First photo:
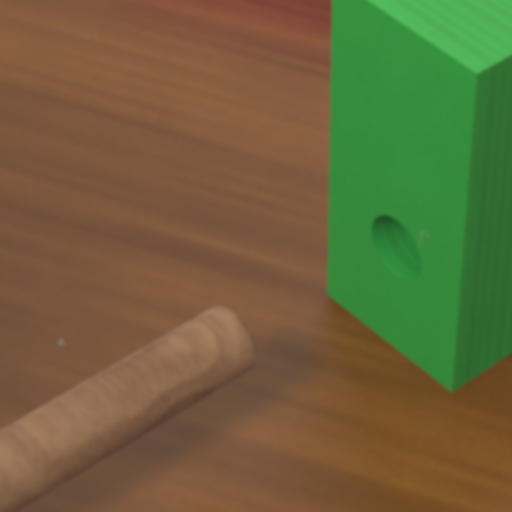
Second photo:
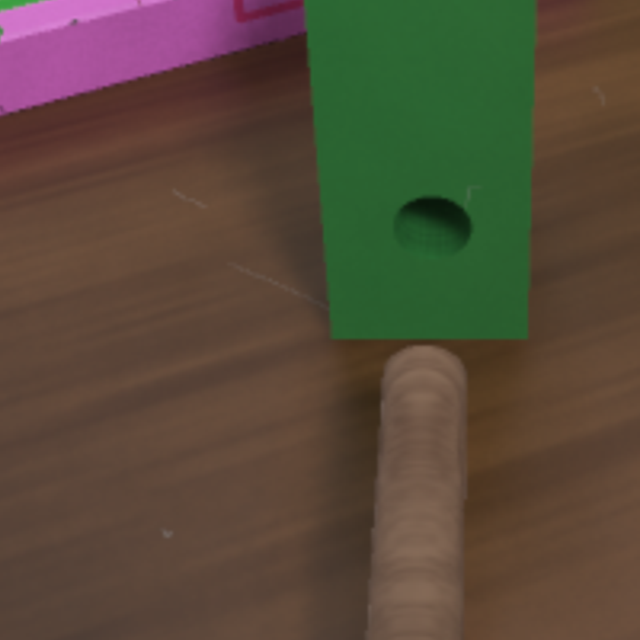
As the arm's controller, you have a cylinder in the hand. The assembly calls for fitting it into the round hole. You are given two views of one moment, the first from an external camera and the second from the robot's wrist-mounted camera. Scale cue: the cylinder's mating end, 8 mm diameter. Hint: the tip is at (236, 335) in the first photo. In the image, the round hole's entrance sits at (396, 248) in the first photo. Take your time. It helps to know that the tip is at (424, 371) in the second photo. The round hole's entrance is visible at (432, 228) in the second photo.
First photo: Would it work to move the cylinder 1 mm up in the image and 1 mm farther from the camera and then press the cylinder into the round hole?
No. That move goes the wrong way. Shift the cylinder 1 mm down in the image and 1 mm farther from the camera. Then guide it straight in.
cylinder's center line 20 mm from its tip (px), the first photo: (87, 424)
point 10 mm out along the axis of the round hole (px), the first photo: (331, 286)
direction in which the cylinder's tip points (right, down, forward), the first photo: [0.71, -0.45, 0.54]
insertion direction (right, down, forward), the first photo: [0.71, -0.45, 0.54]
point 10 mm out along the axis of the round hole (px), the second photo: (430, 287)
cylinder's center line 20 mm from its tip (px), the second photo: (419, 525)
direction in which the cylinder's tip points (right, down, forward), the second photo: [0.00, -0.68, 0.73]
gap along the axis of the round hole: 24 mm
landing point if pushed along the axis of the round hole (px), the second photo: (430, 221)
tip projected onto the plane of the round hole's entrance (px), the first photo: (395, 241)
